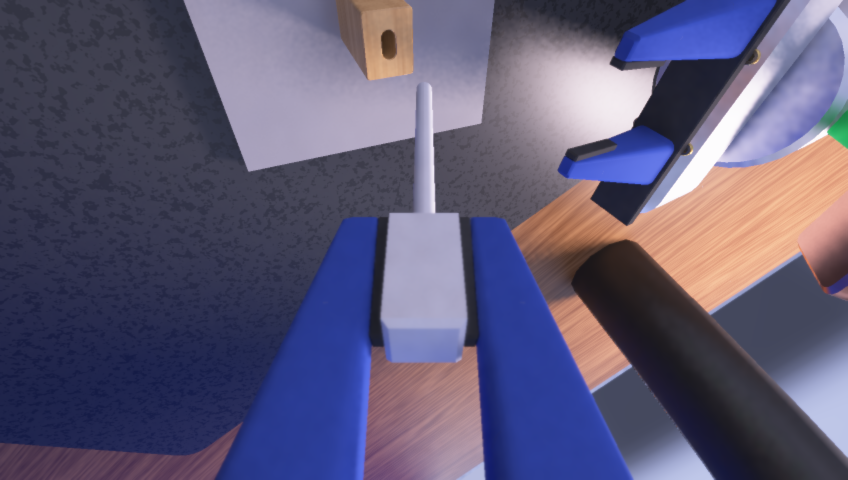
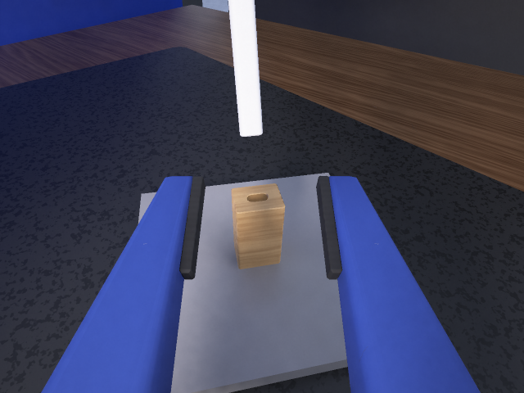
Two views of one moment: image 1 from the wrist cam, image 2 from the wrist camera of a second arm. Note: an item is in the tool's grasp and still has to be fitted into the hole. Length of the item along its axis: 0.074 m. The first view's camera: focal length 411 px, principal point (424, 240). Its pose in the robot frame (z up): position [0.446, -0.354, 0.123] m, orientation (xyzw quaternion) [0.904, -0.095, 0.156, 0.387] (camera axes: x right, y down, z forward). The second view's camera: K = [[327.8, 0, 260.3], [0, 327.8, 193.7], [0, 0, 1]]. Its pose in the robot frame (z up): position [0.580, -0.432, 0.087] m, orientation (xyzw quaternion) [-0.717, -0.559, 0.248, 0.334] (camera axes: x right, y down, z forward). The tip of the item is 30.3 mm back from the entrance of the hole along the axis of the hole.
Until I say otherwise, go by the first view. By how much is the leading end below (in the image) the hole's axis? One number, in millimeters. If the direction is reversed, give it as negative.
2.6
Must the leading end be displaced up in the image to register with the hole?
yes
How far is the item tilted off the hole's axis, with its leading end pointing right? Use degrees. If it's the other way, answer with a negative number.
21
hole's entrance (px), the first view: (388, 45)
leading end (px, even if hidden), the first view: (424, 96)
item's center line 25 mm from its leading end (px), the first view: (424, 149)
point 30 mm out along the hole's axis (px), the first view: (423, 86)
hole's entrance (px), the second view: (257, 197)
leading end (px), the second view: (251, 135)
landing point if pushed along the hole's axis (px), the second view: (251, 198)
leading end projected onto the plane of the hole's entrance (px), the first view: (389, 53)
